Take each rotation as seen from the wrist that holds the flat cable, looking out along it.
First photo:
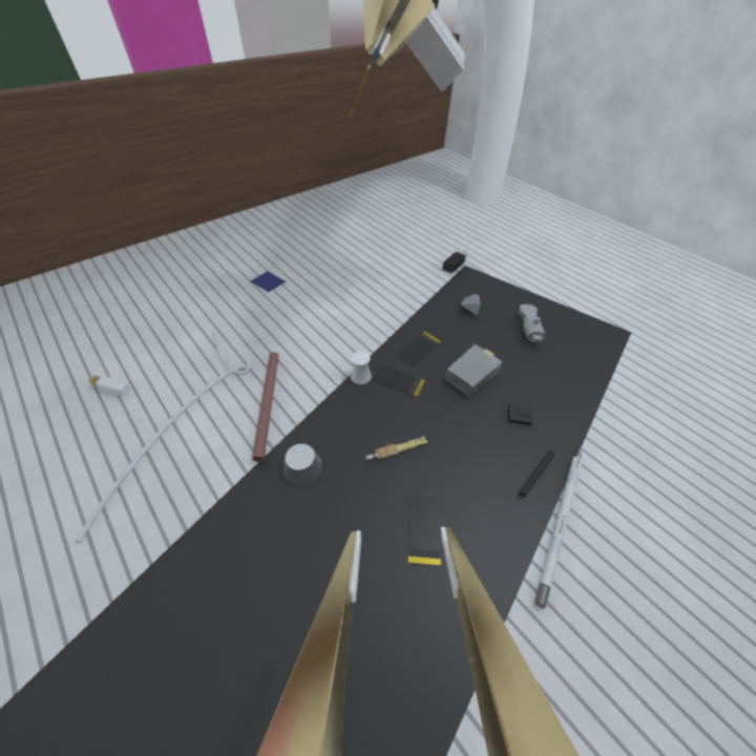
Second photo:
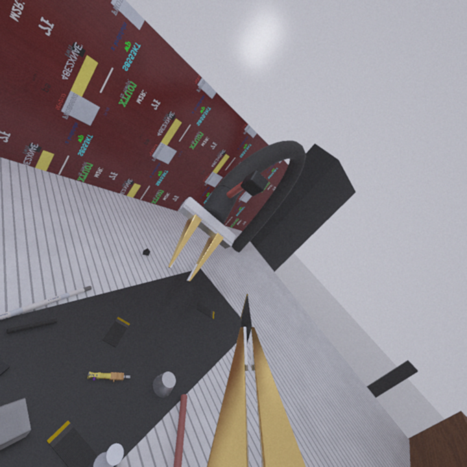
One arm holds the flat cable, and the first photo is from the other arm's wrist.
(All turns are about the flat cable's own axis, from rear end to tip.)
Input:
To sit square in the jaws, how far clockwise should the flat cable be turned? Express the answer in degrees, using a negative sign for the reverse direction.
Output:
-17
